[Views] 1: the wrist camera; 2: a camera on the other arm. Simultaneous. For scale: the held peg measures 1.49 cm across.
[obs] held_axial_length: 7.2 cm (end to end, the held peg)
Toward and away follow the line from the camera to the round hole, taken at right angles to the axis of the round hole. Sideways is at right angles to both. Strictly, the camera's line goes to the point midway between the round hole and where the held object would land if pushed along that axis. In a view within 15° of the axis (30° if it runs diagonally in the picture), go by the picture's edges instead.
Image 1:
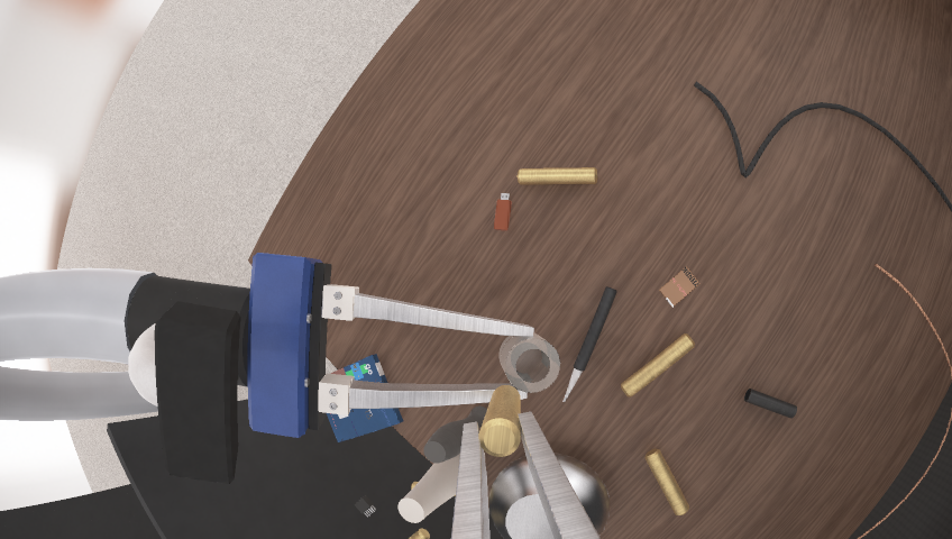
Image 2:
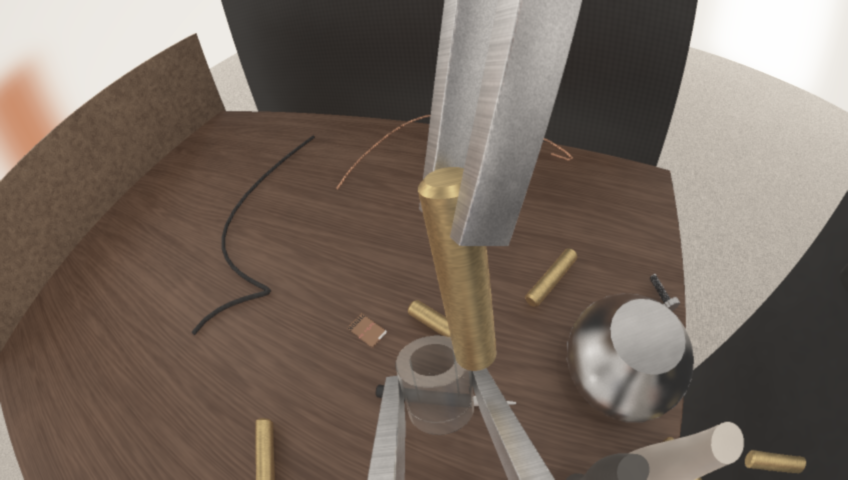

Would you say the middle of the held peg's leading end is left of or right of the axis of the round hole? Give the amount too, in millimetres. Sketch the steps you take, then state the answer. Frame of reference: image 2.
Tip at (476, 357), round hole at (432, 359)
Gap along the axis ≈ 11.4 mm
Pushed straight in, it lands at (477, 377)
Its miss has a component of 42.6 px right
Scale that way ≈ 2.52 px/mm
Offset = 42.6 / 2.52 = 16.9 mm
Answer: right, 16.9 mm
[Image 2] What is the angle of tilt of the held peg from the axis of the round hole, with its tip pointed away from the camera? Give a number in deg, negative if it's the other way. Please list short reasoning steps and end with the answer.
If it were straight, the held peg would be seen about 45° from end-on
It's seen about 36° from end-on
Its rear end leans 45 - 36 = 9° towards the camera, so its tip points away from the camera
Answer: 9
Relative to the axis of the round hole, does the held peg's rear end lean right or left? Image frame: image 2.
left
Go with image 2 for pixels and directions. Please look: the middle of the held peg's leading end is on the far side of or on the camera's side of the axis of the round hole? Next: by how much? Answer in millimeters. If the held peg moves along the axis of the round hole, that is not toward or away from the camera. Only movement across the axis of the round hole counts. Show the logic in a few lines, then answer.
Image 2: tip at (476, 357), round hole at (432, 359)
Image 1: tip at (506, 398), round hole at (533, 366)
Let g be the gap along the axis, d the offset away from image 2's camera, and s the offset to the right in image 2
s ≈ 16.9 mm
In image 2 it looks -2.1 mm out along the axis: 0.72 g + 0.69 d - 0.05 s = -2.1
In image 1 it looks -21.7 mm across the axis (right is positive): 0.65 d - 0.76 s = -21.7
Solving: g = 11.3 mm, d = -13.6 mm
Answer: camera's side, 13.6 mm
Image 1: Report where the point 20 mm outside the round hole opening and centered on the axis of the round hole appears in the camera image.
(540, 374)
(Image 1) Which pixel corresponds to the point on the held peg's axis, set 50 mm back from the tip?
(502, 423)
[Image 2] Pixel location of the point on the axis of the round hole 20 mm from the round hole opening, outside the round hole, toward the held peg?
(425, 322)
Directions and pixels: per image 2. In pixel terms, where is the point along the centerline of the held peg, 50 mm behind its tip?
(458, 248)
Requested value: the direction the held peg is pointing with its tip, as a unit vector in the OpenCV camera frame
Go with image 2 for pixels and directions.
[0.18, 0.82, 0.55]
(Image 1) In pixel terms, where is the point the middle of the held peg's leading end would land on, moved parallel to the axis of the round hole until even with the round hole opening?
(503, 392)
